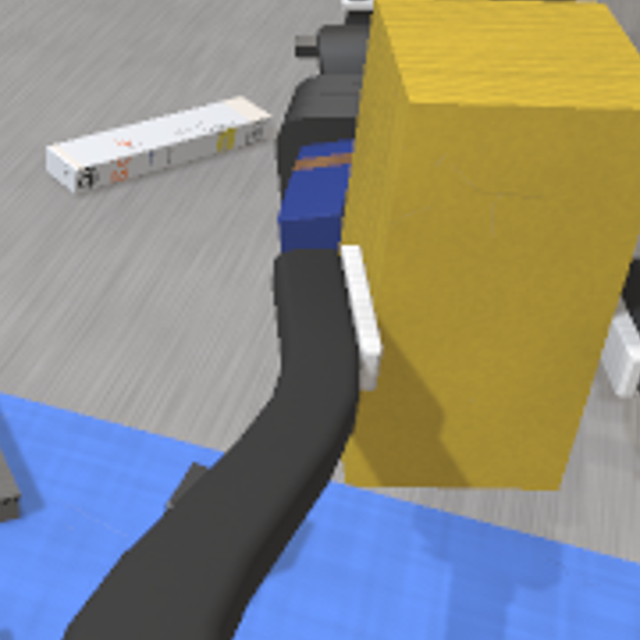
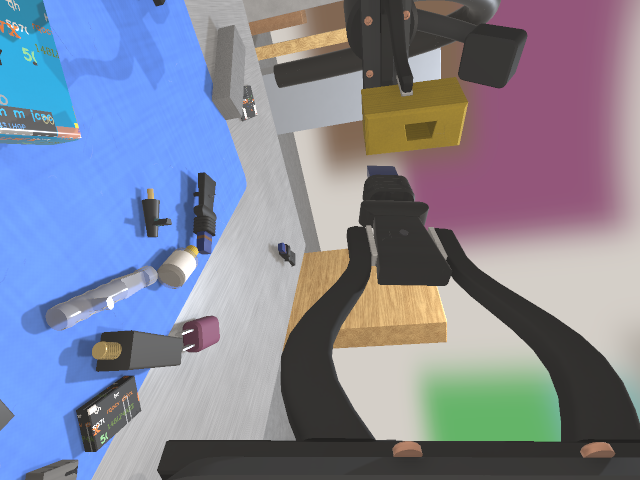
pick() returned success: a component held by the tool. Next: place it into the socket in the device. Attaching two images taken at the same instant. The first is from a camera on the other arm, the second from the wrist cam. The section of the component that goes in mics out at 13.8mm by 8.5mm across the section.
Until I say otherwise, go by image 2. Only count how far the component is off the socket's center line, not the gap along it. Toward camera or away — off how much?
8.4 mm away from the camera.

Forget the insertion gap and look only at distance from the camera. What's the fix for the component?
Move it toward the camera.

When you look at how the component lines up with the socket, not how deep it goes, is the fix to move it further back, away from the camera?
No

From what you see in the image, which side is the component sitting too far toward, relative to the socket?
The left

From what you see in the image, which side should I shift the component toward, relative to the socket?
The right

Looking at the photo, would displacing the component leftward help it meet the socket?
No

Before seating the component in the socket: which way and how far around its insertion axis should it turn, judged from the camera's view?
counterclockwise 10°

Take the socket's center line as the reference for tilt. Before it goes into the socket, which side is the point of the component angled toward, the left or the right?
It's angled toward the left.

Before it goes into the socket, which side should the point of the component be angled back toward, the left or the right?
It should be angled back toward the right.

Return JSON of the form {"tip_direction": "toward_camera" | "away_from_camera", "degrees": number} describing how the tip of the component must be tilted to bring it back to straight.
{"tip_direction": "toward_camera", "degrees": 14}

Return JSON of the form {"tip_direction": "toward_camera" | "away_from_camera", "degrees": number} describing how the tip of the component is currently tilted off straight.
{"tip_direction": "away_from_camera", "degrees": 14}

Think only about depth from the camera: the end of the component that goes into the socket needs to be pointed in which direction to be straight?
Toward the camera
